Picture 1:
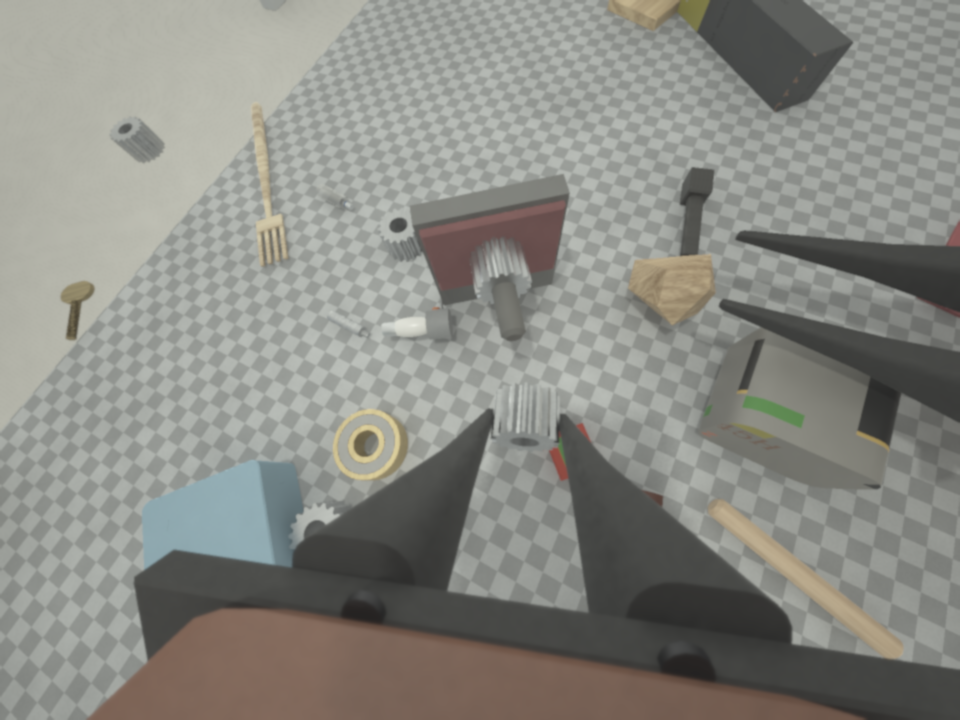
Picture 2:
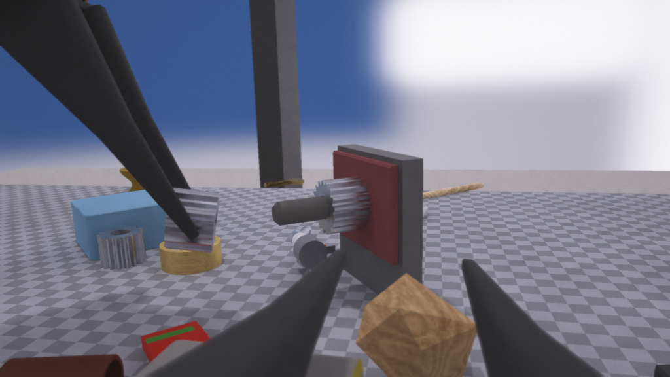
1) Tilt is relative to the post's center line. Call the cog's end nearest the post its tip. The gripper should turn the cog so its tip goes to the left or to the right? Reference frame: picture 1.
So the tip goes to the left.

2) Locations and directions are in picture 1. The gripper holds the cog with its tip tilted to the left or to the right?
The tip is tilted to the right.

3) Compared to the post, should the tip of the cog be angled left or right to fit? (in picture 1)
Left.

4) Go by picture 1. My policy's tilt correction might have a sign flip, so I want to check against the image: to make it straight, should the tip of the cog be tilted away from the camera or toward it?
The tip should be tilted toward the camera.
